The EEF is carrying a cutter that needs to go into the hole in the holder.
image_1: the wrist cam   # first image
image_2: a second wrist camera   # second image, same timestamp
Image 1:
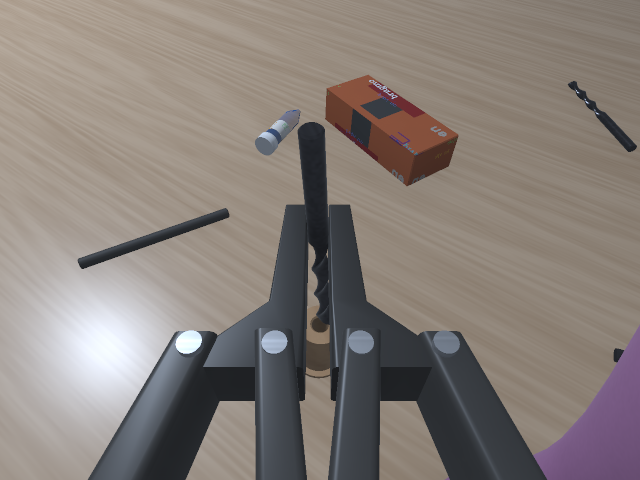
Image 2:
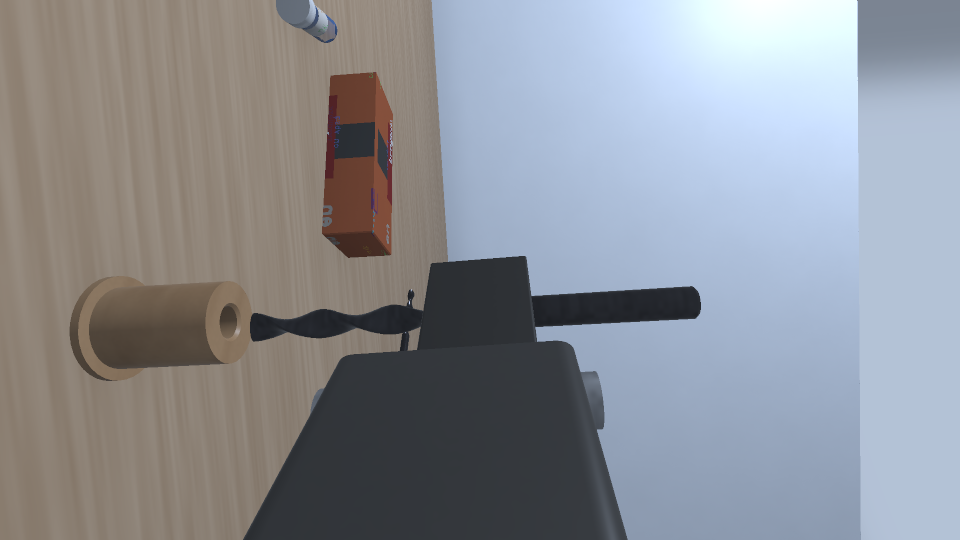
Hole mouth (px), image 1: (320,324)
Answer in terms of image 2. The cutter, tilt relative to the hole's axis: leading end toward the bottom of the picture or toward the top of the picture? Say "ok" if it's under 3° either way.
ok
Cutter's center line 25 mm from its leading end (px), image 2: (388,319)
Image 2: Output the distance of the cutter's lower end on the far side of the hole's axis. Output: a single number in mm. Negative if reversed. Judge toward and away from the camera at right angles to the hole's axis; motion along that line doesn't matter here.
0
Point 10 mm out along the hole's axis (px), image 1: (321,307)
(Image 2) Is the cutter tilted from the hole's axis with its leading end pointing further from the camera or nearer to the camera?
Further
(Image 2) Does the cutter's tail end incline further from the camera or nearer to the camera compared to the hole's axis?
Nearer
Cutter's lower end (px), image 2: (253,327)
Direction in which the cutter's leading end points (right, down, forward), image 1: [0.04, 0.62, 0.79]
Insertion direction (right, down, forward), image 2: [-1.00, 0.06, 0.05]
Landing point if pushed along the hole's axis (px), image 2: (232,328)
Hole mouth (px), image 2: (230,322)
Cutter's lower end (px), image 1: (324,319)
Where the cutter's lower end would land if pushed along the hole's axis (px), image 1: (323,325)
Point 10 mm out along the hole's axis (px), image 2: (285,319)
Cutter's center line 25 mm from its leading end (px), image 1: (321,276)
